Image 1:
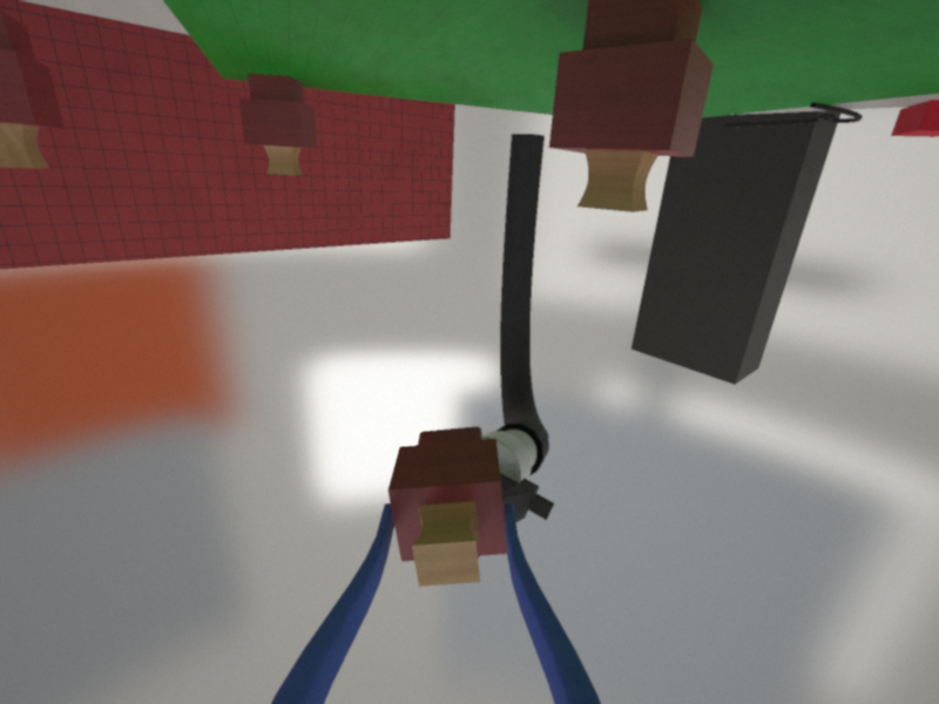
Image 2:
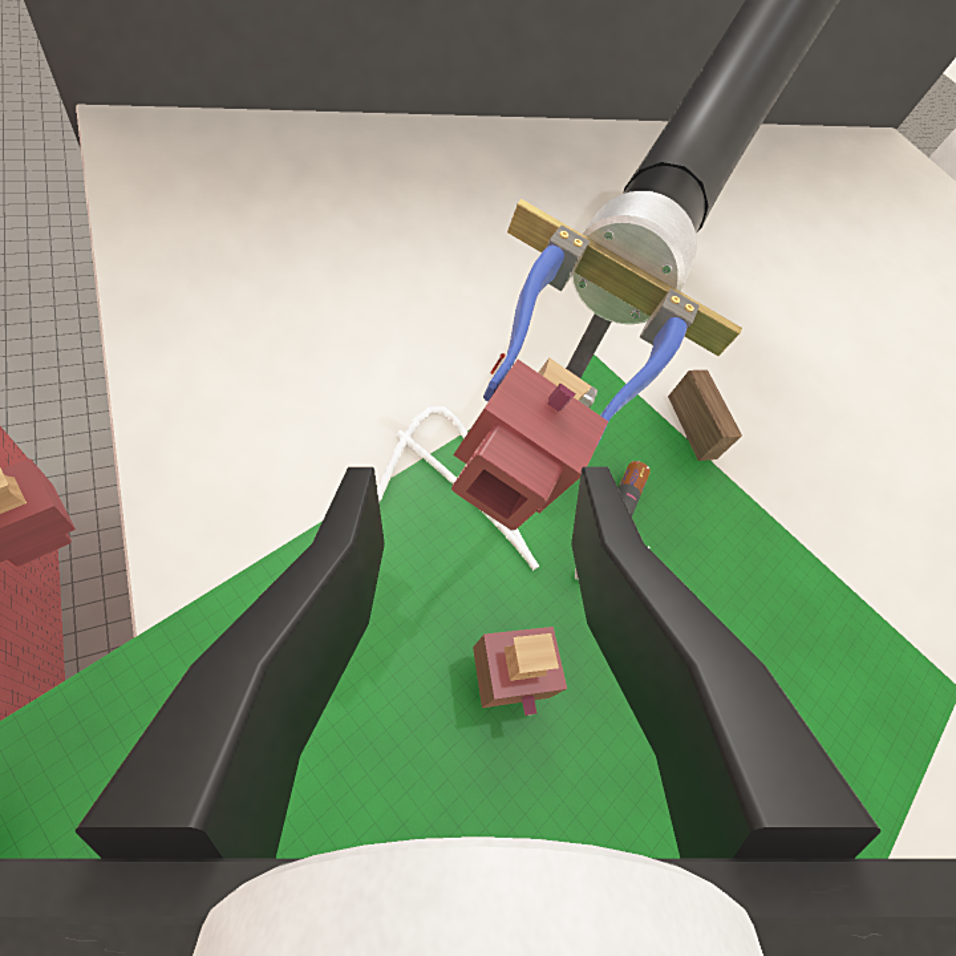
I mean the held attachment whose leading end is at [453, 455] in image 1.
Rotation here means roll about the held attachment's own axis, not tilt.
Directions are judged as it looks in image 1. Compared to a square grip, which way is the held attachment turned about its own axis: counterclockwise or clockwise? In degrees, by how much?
counterclockwise, 5°

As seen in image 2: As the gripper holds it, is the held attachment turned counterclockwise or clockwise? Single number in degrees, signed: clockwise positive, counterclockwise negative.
5

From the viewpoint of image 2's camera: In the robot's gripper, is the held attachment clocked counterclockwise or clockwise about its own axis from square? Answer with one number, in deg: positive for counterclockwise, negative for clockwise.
-5
